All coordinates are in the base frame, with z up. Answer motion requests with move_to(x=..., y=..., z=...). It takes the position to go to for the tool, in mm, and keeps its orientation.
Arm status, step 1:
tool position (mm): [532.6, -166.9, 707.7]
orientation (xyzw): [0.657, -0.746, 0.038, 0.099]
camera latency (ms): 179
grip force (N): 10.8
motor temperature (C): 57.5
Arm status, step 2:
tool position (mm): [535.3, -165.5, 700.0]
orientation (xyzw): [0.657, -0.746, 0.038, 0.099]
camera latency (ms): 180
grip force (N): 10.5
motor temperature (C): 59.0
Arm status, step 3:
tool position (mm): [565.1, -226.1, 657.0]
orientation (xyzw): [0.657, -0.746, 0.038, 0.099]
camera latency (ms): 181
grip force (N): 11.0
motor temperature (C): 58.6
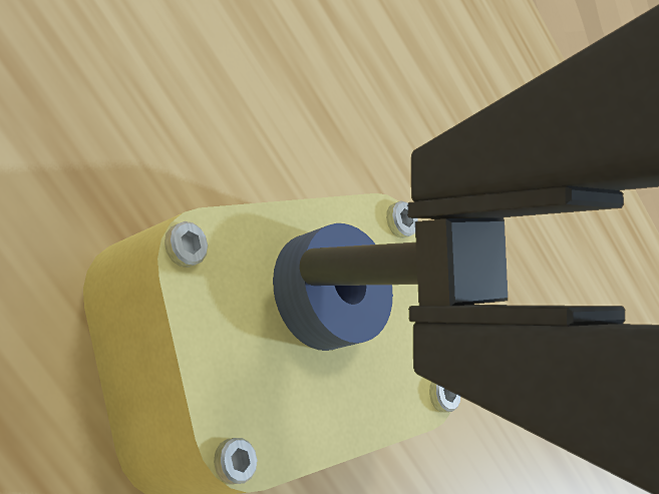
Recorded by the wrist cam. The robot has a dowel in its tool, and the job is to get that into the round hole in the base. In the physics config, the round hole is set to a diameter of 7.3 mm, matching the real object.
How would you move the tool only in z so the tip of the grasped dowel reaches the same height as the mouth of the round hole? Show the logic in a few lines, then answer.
Now at [565.1, -226.1, 657.0]
Move by [0.0, 0.0, -0.7]
x: 565.1 + 0.0 = 565.1
y: -226.1 + 0.0 = -226.1
z: 657.0 - 0.7 = 656.3
=> move_to(x=565.1, y=-226.1, z=656.3)

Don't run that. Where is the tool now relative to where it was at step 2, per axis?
[29.8, -60.6, -43.0]

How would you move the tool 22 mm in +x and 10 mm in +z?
move_to(x=587.1, y=-226.1, z=667.0)
